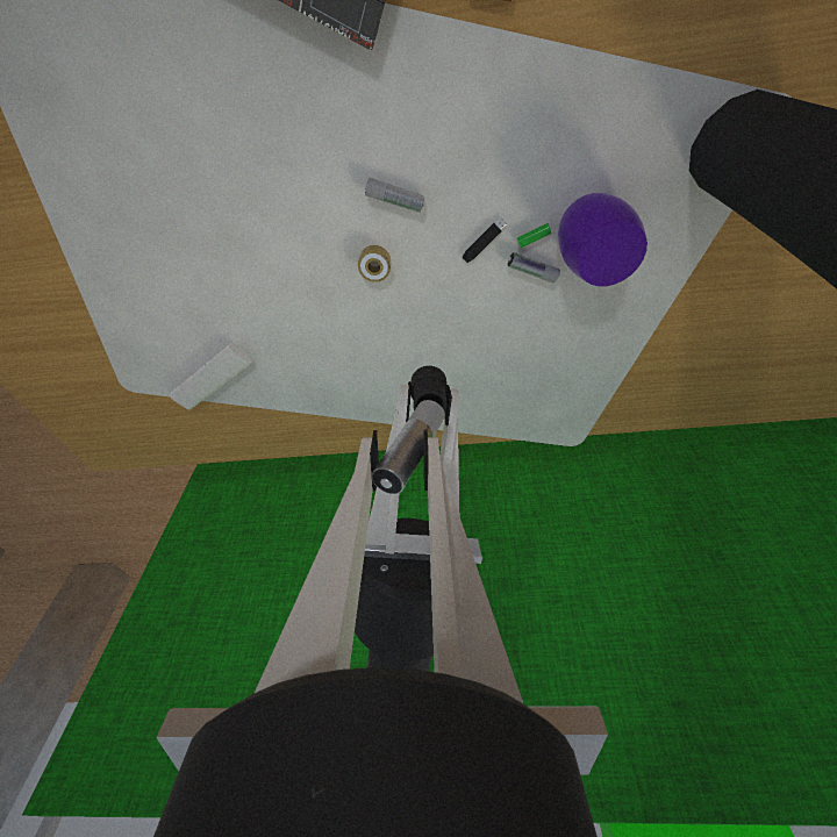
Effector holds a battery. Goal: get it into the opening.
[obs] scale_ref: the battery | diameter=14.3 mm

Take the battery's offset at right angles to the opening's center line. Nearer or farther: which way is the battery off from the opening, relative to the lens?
Nearer
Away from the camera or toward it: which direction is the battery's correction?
Away from the camera.
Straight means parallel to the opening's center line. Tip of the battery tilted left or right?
Right
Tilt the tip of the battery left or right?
Left
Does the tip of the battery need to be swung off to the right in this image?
No.
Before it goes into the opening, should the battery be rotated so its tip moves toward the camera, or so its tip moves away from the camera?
It should be rotated so its tip moves away from the camera.
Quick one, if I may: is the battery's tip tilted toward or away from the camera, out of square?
Toward
